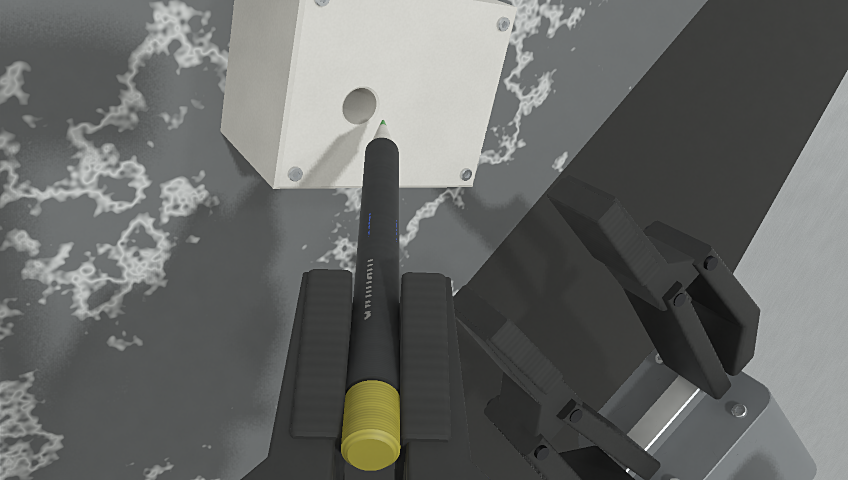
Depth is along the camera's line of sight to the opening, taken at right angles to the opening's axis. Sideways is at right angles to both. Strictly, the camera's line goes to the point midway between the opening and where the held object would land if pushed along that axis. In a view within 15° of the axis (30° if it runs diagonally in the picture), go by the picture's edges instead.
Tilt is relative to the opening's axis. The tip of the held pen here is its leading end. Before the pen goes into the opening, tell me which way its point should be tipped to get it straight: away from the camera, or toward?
Toward
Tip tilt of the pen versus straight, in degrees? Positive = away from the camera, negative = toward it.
+21°
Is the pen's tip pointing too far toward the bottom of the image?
No
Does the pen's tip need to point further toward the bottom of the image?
Yes
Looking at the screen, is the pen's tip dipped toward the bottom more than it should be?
No
